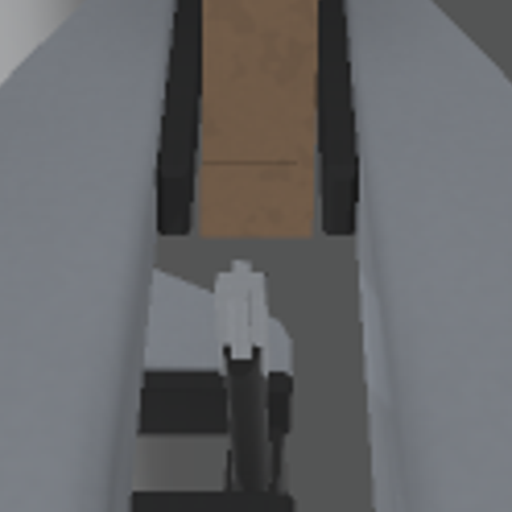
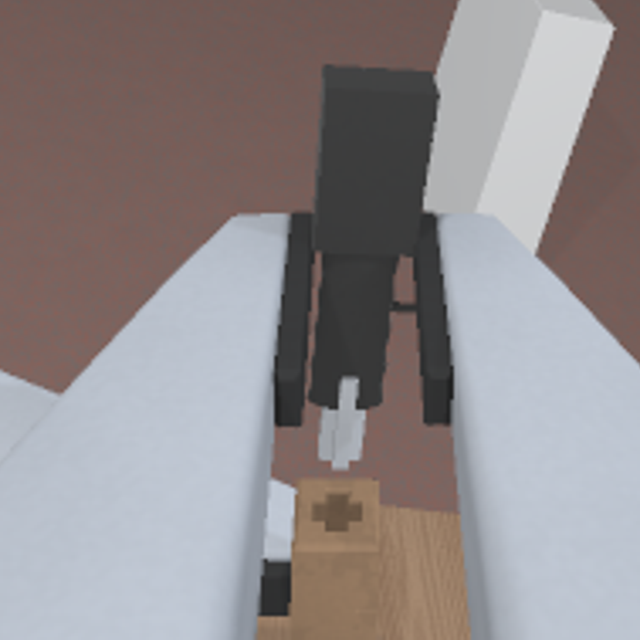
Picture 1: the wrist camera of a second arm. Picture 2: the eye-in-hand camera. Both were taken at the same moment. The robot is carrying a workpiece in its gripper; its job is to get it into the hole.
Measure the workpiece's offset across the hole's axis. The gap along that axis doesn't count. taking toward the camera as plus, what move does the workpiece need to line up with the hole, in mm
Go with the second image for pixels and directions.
-1.1 mm
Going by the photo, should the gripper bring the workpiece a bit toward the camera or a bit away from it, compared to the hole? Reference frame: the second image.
A bit away from the camera, 1.1 mm.
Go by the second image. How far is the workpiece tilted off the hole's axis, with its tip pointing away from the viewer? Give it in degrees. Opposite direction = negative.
-3
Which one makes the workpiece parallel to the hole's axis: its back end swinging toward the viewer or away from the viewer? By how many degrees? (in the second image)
3° toward
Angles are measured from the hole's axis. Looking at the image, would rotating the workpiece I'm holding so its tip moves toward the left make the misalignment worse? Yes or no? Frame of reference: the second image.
Yes
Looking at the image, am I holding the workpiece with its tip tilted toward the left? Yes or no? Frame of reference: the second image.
Yes
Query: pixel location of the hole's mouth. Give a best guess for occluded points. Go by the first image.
(257, 200)
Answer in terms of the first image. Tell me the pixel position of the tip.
(240, 280)
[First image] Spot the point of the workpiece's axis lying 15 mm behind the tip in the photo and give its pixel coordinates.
(249, 432)
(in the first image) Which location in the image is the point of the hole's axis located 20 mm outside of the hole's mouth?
(253, 428)
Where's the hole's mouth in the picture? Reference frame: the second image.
(336, 510)
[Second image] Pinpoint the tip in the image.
(338, 454)
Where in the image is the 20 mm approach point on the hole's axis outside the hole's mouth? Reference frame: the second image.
(342, 310)
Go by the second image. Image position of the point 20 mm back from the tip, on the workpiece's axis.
(362, 238)
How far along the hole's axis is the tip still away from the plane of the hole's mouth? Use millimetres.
6.8 mm
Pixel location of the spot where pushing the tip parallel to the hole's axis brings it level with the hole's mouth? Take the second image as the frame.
(336, 521)
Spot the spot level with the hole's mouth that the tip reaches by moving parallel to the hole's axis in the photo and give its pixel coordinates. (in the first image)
(241, 200)
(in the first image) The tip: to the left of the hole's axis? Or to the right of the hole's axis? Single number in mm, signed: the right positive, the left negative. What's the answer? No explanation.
-1.1
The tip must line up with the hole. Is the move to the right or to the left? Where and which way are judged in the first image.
Right
